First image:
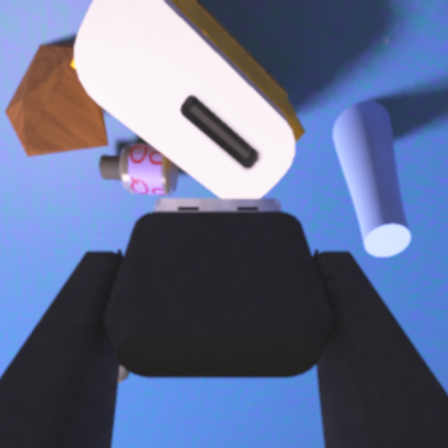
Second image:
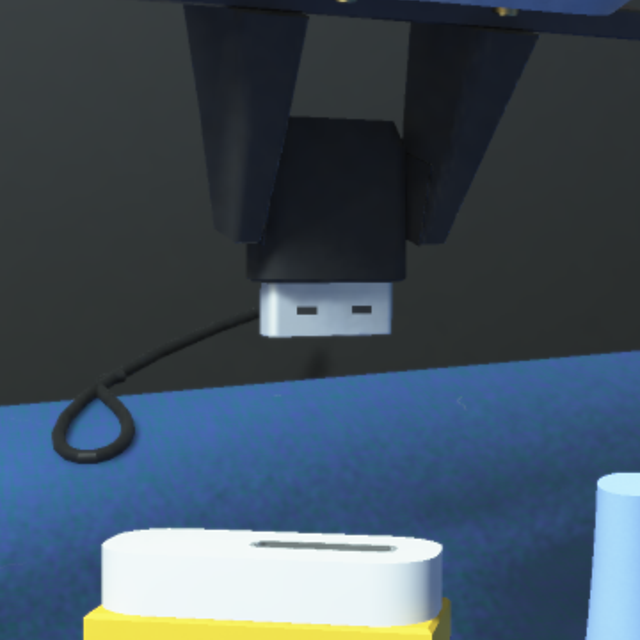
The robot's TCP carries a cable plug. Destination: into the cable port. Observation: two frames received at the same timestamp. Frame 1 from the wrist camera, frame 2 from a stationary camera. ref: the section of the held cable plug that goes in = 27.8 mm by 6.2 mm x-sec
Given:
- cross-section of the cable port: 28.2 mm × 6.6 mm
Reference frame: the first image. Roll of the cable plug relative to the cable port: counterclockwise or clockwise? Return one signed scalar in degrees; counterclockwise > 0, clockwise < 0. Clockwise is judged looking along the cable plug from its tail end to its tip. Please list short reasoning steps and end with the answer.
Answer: Across its tip, its midline runs from (155,210) to (280,210)
Matched to the cable port, that would run from (165,171) to (262,244)
So it's rolled about 39° counterclockwise
Answer: 39

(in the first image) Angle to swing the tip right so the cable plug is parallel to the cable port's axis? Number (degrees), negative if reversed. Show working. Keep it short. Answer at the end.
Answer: Tip at (217,210)
30 mm back along its center line: (218,298)
If it were straight, that would be at (218,299)
The difference has a component of 0.1 px left
At about 6.11 px/mm, that's 0.1 / 6.11 = 0.0 mm
Its tail end leans asin(0.0 / 30) = 0° that way
Answer: 0

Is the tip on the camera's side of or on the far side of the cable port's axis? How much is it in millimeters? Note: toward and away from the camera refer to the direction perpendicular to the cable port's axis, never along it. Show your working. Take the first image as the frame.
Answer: The first image: tip at (217,210), cable port at (221,134)
The second image: tip at (326,334), cable port at (323,546)
Let g be the gap along the axis, d the offset away from the first image's camera, and s the offset to the right in the first image
s ≈ -1.2 mm
In the first image it looks 15.4 mm out along the axis: 0.3 g + 0.95 d + 0.02 s = 15.4
In the second image it looks 41.8 mm out along the axis: 0.98 g - 0.15 d + 0.09 s = 41.8
Solving: g = 43.2 mm, d = 2.6 mm
Answer: far side, 2.6 mm

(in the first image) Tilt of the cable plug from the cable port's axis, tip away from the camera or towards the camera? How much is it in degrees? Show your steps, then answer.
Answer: If it were straight, the cable plug would be seen about 28° from end-on
It's seen about 28° from end-on
Its tail end leans 28 - 28 = 0°
Answer: 0 deg

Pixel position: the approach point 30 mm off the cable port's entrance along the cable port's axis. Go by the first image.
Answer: (222,174)

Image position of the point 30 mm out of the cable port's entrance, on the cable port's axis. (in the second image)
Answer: (324,398)

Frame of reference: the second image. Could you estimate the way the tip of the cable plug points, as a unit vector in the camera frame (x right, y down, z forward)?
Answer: [-0.01, 1.00, 0.07]

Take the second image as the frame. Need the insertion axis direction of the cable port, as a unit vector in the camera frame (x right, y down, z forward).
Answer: [-0.01, 1.00, 0.07]

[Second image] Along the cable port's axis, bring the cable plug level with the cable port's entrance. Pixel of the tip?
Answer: (324,549)

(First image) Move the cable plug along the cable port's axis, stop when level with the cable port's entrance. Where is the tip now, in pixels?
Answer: (217,143)
